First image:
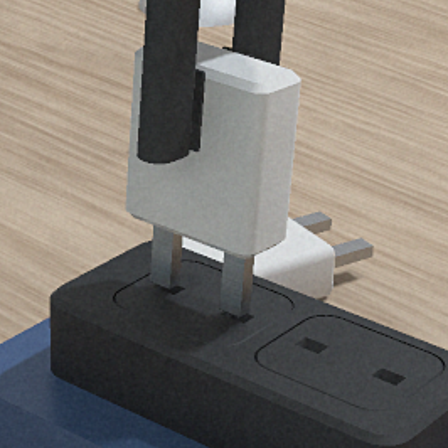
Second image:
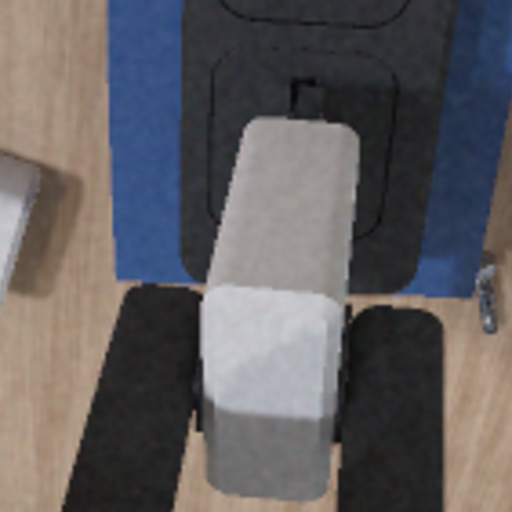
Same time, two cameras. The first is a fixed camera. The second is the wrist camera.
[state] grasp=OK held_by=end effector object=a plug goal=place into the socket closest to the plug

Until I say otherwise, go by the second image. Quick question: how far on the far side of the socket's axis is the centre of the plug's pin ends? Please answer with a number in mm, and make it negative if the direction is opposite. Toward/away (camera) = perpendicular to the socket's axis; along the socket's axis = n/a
0
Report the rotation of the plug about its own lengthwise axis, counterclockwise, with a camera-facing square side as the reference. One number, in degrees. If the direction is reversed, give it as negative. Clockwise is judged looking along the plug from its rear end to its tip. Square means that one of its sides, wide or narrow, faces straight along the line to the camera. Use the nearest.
4.7
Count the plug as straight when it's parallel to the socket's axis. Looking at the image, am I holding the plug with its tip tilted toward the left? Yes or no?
No
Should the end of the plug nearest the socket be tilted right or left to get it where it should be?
left
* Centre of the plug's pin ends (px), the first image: (198, 298)
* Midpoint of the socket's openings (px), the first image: (203, 301)
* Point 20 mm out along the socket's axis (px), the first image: (205, 229)
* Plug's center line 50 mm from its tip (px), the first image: (213, 108)
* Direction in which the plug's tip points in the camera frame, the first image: [-0.09, 0.93, 0.36]
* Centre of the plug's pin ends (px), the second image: (307, 155)
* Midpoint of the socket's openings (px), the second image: (299, 149)
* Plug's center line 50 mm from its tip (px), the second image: (276, 349)
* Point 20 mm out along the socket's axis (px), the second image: (297, 217)
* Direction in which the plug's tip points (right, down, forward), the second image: [-0.01, -0.65, 0.76]
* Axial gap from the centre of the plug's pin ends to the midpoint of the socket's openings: 1 mm
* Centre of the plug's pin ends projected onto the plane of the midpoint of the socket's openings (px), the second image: (307, 151)
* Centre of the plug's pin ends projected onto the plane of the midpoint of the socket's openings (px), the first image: (198, 303)
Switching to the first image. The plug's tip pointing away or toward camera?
toward
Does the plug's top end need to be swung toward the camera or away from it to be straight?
The top end needs to be swung toward the camera.
